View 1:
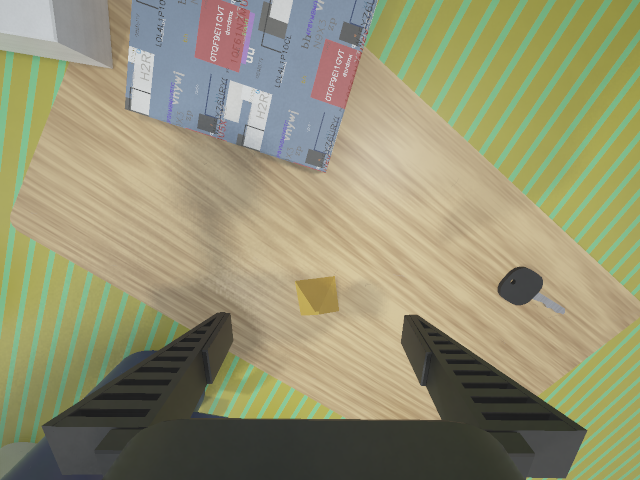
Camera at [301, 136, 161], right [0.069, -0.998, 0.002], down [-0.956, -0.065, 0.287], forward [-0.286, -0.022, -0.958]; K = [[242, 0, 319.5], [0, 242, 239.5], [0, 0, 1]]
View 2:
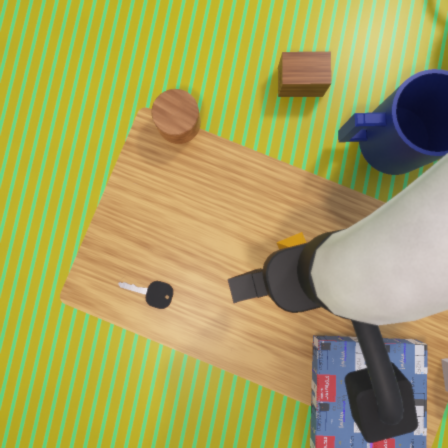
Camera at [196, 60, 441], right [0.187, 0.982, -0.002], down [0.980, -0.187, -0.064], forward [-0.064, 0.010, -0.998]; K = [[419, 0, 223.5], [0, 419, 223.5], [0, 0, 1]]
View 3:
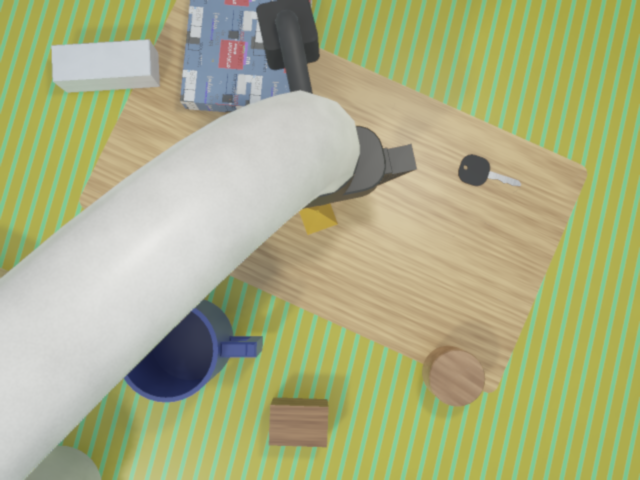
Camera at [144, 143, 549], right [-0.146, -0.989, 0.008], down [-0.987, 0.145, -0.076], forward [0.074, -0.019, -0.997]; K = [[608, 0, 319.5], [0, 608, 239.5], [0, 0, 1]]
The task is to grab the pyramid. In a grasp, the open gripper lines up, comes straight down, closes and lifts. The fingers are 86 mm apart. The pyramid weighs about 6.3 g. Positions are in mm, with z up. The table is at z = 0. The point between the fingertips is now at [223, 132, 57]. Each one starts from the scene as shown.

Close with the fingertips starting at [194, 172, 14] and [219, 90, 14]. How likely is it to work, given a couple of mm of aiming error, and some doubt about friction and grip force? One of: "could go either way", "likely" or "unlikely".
could go either way

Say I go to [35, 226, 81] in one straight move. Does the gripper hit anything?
Yes

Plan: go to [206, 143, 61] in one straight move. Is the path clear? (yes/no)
yes
